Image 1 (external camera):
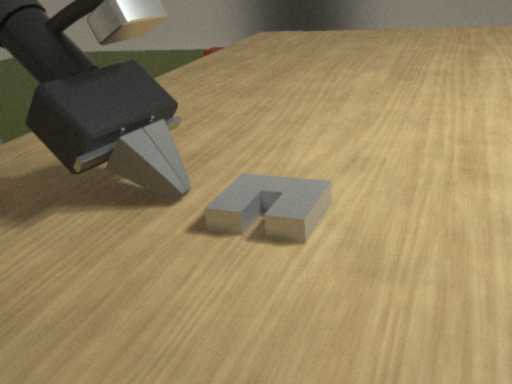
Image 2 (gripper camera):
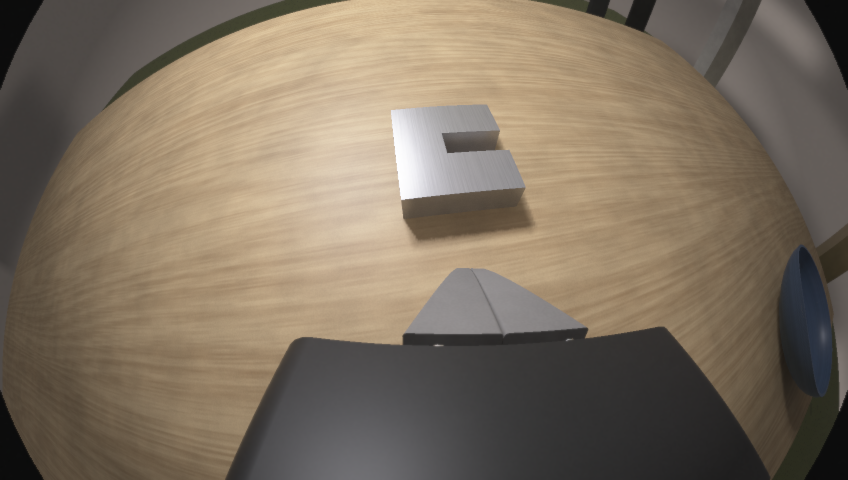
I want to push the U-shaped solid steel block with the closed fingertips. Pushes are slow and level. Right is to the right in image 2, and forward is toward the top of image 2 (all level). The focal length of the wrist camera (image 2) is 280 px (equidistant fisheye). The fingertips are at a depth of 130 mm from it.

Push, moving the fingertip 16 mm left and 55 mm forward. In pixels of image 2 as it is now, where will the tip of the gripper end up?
(434, 183)

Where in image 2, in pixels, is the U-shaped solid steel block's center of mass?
(447, 153)

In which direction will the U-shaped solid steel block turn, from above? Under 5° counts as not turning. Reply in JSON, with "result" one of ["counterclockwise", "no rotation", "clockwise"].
{"result": "clockwise"}
